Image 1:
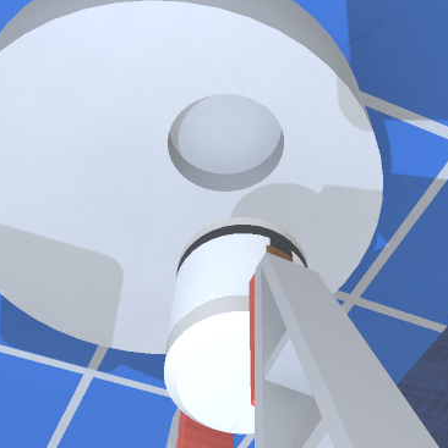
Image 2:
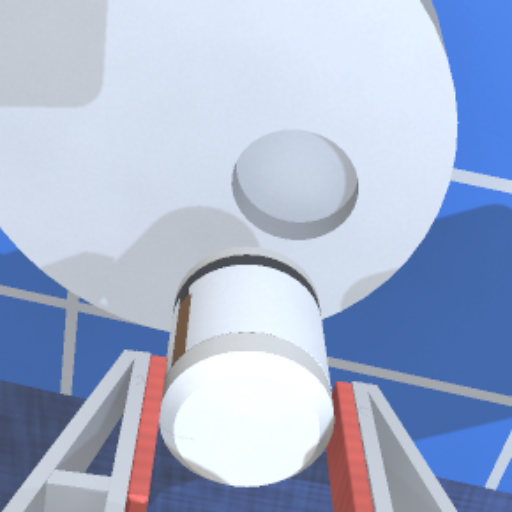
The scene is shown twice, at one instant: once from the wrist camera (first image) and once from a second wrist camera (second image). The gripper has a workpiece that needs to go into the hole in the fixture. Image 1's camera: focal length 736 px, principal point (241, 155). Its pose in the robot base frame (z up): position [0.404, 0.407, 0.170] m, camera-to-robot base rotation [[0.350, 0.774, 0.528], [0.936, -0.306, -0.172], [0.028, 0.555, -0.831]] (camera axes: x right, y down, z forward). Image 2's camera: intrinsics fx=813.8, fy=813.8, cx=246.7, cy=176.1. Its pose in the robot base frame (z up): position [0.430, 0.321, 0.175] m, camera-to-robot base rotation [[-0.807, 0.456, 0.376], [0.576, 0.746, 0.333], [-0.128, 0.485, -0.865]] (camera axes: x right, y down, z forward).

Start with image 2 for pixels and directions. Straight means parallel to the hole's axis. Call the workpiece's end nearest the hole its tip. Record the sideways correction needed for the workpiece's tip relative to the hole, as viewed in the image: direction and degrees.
Right, 6.8°
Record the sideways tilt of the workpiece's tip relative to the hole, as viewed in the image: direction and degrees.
Left, 6.8°
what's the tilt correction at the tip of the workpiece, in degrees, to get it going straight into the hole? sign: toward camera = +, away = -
+4.6°
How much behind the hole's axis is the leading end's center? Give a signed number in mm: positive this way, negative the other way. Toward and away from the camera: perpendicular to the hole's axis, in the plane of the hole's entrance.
5
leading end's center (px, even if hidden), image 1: (242, 266)
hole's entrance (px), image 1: (226, 144)
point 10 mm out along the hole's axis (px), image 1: (226, 172)
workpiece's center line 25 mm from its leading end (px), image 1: (243, 365)
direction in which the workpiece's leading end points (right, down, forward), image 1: [0.00, -0.43, 0.90]
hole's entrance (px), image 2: (294, 186)
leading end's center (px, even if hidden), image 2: (246, 301)
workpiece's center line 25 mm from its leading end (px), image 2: (246, 411)
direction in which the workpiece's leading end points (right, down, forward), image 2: [0.00, -0.43, 0.90]
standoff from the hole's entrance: 30 mm
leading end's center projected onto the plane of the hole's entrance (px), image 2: (267, 203)
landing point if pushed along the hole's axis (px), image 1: (238, 168)
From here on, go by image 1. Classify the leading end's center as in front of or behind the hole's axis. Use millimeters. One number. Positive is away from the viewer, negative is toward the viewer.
6
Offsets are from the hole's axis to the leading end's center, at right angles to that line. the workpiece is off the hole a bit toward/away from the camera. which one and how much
away, 6 mm
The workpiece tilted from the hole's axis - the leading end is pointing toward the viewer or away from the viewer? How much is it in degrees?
away, 8.1°
